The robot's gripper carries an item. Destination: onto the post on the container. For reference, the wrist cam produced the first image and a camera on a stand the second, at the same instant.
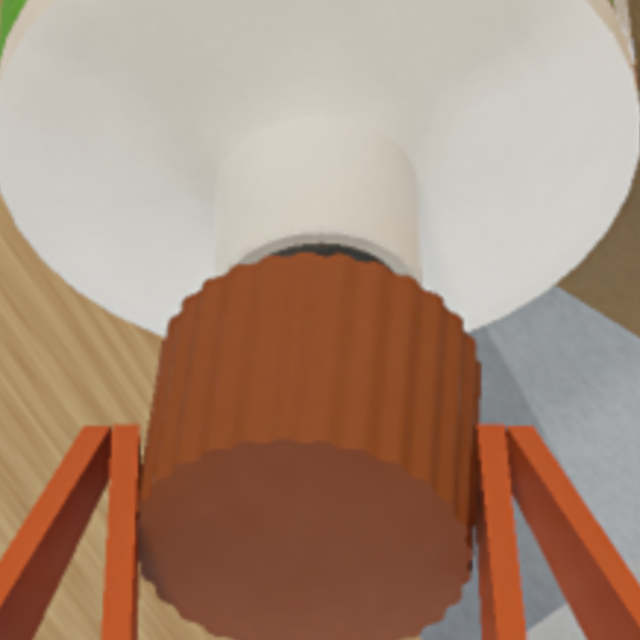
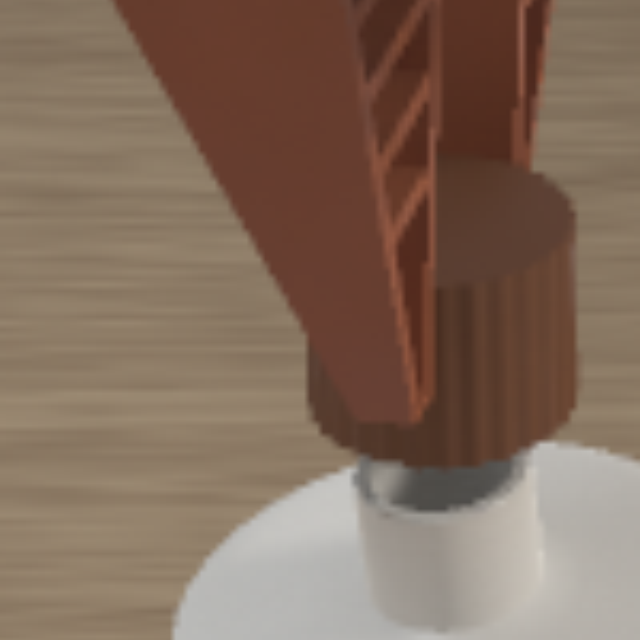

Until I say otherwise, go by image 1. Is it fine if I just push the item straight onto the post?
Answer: Not yet. Swing the item's tail end 5.4 degrees right and 3.5 degrees away from the camera, pivoting on its leading end. Shift the item 0.7 mm away from the camera. Then push it straight on.
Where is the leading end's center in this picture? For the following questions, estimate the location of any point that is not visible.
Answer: [320, 367]
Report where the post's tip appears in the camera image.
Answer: [319, 300]
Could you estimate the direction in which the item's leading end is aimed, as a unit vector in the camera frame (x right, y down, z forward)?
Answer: [0.10, -0.71, 0.70]
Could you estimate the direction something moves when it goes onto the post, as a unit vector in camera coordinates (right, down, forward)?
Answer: [0.00, -0.75, 0.66]
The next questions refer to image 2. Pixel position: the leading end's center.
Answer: [443, 398]
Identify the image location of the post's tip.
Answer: [441, 467]
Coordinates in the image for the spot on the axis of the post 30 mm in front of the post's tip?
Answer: [396, 99]
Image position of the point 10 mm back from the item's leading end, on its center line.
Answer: [440, 270]
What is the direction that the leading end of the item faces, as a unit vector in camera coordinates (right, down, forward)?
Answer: [0.00, 0.95, 0.31]
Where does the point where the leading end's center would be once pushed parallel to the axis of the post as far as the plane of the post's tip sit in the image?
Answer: [451, 467]
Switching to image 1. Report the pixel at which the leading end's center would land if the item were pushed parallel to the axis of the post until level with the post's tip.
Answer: [318, 292]
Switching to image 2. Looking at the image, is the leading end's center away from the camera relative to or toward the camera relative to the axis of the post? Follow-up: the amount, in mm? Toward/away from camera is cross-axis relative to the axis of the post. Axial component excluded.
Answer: Toward, 0.2 mm
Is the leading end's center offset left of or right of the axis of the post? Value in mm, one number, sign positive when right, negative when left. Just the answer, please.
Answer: 0.7
